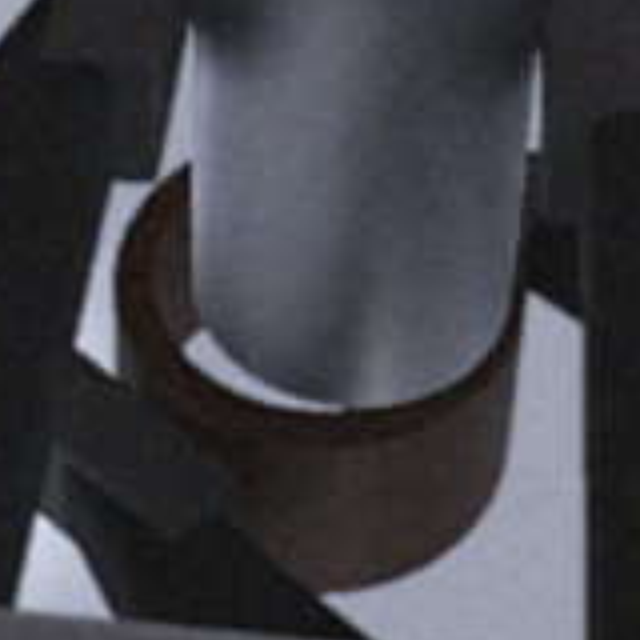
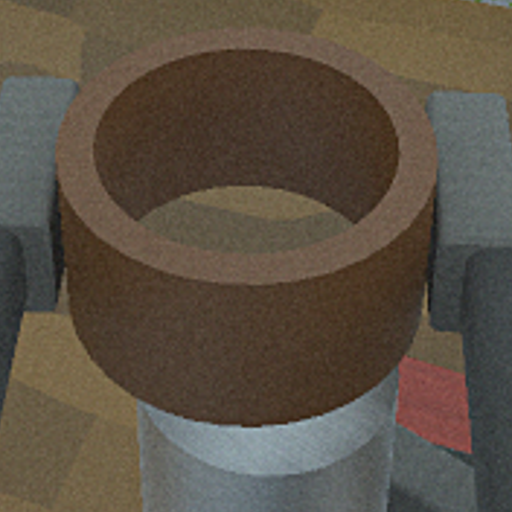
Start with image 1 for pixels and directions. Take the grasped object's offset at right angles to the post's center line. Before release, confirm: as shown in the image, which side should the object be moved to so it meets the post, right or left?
Right

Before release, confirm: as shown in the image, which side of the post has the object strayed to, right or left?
Left

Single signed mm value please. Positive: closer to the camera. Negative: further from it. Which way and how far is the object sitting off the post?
-5
